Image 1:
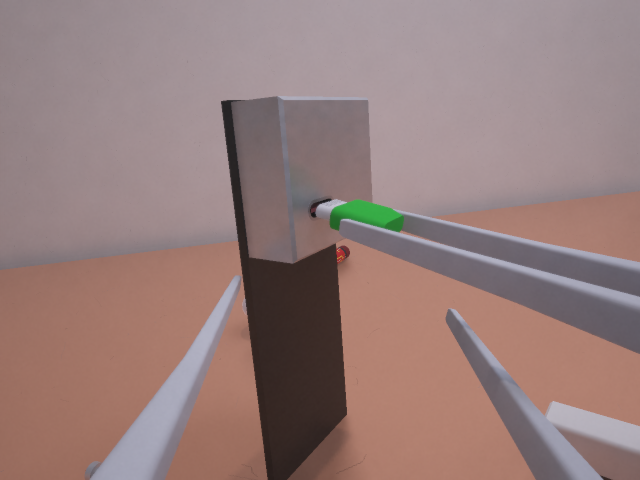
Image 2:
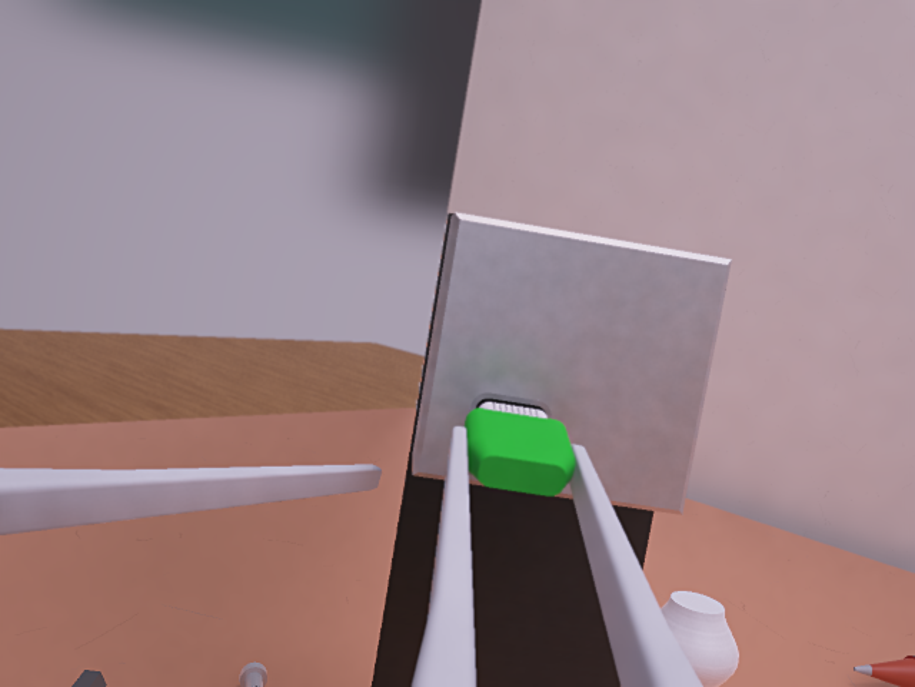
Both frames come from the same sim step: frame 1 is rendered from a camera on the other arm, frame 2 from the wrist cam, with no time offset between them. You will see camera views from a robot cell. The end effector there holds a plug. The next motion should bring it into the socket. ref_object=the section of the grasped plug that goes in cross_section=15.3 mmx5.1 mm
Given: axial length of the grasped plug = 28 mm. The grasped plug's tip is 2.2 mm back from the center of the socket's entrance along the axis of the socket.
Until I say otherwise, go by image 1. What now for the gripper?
Tilt the plug's back end 11 degrees toward the top of the picture, pivoting on its tip. Then slide it straight in.
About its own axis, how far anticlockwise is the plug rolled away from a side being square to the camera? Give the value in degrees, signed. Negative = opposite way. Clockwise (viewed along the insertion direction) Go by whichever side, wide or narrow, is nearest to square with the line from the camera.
20
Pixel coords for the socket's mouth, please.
(321, 207)
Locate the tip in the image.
(326, 208)
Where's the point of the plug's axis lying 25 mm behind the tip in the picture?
(384, 225)
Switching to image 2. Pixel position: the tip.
(512, 416)
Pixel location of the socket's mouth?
(511, 414)
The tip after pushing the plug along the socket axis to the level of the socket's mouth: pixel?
(511, 414)
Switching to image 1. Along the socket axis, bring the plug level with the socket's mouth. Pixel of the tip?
(322, 207)
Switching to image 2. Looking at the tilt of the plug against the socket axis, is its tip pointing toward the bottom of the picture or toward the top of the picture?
up
